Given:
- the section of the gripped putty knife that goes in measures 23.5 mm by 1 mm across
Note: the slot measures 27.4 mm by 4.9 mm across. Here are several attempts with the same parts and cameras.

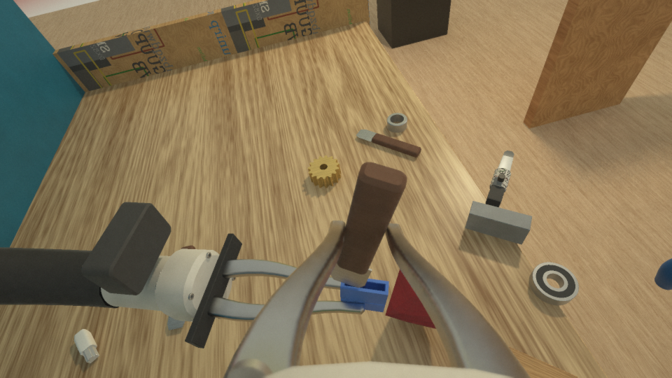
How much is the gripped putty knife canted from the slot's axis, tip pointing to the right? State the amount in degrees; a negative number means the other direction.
-7
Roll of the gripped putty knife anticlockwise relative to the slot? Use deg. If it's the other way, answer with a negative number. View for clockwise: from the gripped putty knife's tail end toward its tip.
-8
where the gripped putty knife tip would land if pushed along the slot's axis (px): (346, 284)
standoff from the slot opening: 1.8 mm

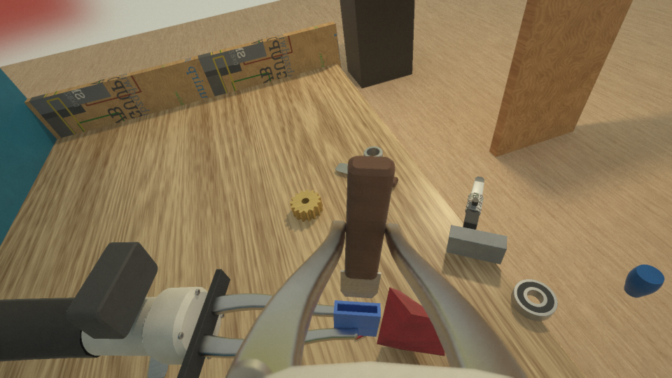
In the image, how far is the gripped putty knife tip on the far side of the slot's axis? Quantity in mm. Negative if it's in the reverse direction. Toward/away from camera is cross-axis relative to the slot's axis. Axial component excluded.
0.0
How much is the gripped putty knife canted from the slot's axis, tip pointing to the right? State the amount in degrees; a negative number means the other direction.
0
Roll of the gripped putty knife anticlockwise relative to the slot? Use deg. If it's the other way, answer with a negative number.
0
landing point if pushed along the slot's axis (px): (357, 308)
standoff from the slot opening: 16.9 mm

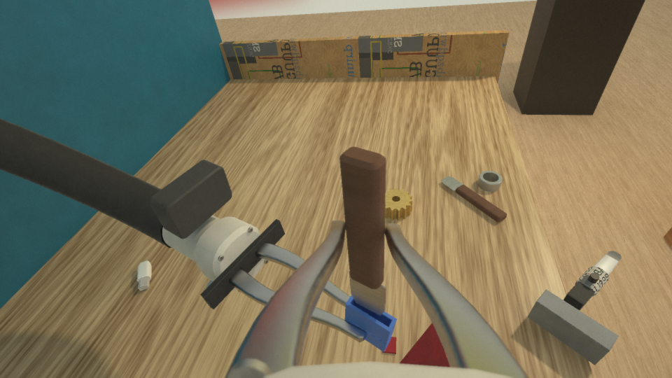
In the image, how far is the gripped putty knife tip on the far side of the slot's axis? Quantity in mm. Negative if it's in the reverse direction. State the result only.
0.6
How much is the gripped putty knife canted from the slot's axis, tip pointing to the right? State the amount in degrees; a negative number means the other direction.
6
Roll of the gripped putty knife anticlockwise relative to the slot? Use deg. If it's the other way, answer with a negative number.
1
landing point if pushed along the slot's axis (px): (367, 309)
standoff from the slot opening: 1.3 mm

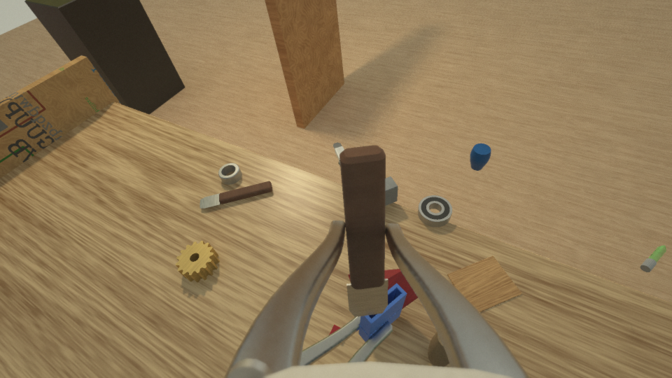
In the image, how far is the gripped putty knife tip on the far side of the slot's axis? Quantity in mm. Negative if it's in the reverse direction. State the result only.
-12.1
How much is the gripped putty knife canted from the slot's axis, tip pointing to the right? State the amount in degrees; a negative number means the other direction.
7
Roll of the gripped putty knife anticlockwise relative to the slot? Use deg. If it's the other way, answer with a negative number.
-32
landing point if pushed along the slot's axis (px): (368, 317)
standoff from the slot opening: 3.4 mm

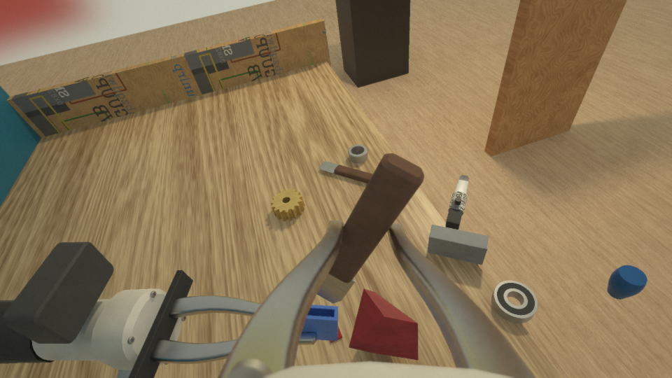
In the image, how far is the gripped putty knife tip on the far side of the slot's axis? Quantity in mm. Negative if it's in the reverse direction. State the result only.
4.2
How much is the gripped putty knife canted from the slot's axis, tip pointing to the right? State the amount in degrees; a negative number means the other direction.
-19
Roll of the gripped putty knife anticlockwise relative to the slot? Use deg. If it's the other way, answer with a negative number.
-18
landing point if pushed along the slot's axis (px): (321, 304)
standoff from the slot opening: 11.4 mm

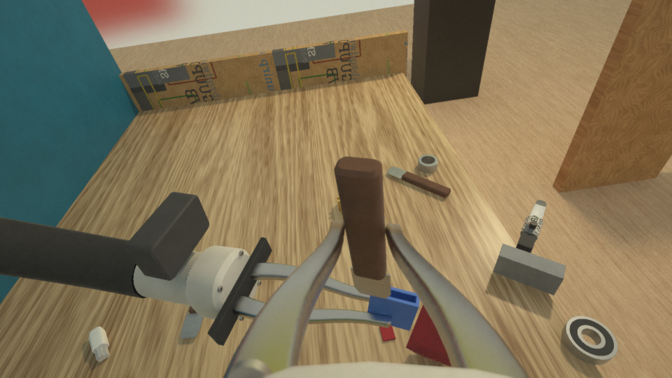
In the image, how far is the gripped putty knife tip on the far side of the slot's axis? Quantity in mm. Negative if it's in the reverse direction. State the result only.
-7.3
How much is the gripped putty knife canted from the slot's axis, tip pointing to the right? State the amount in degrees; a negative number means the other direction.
7
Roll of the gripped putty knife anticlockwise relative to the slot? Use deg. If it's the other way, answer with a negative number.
-1
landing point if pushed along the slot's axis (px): (372, 298)
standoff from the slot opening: 3.4 mm

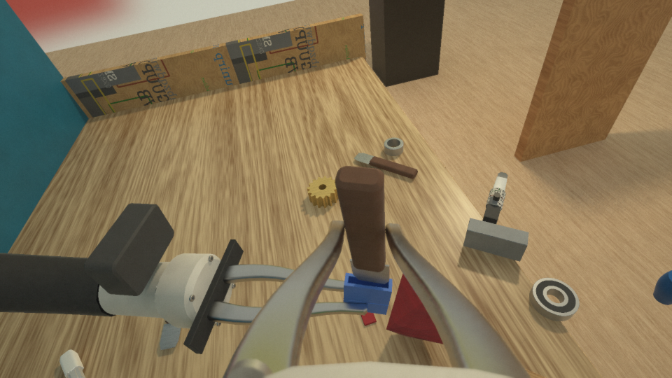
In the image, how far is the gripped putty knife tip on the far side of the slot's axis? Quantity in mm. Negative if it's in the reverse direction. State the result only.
-0.1
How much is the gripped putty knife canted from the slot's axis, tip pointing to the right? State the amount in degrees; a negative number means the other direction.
5
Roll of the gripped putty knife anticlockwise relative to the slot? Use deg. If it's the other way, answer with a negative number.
-4
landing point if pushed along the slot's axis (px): (371, 282)
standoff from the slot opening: 1.5 mm

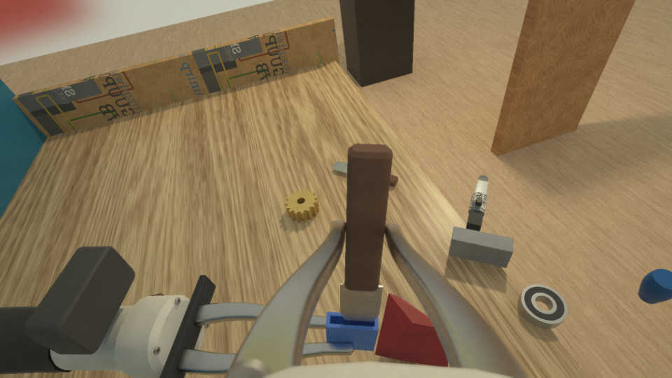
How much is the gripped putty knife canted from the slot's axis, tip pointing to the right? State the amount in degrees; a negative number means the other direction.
1
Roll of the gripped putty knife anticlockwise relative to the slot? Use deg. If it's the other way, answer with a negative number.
0
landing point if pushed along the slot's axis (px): (359, 321)
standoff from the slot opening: 1.4 mm
